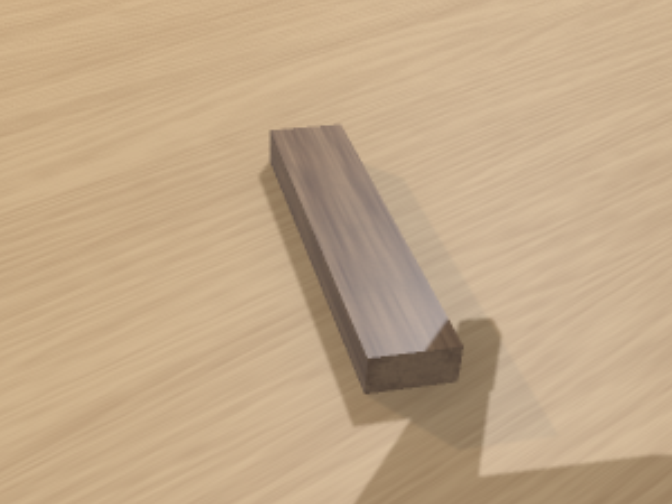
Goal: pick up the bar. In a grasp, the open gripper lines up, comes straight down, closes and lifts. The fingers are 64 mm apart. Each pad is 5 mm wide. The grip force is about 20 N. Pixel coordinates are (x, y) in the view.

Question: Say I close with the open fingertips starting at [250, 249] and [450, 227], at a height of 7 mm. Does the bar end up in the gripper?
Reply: Yes.
